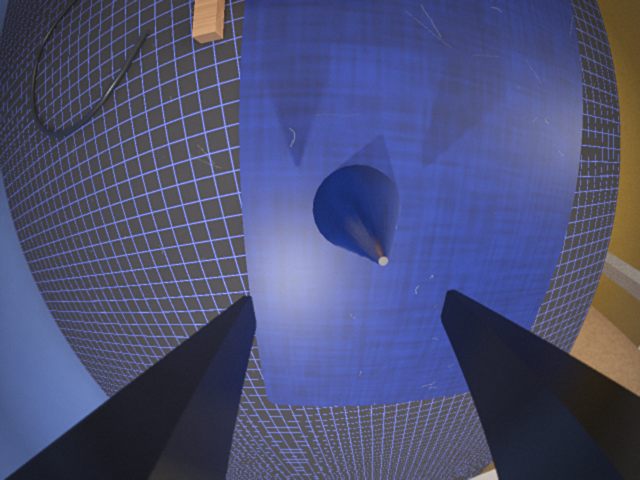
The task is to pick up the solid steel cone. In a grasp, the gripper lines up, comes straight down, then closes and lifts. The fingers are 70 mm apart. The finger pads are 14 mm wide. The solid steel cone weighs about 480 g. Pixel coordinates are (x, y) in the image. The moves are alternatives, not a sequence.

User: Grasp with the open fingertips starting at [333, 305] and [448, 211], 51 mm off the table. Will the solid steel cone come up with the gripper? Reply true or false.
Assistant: false

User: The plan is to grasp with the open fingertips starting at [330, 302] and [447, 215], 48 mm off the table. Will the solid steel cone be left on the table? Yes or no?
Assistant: Yes
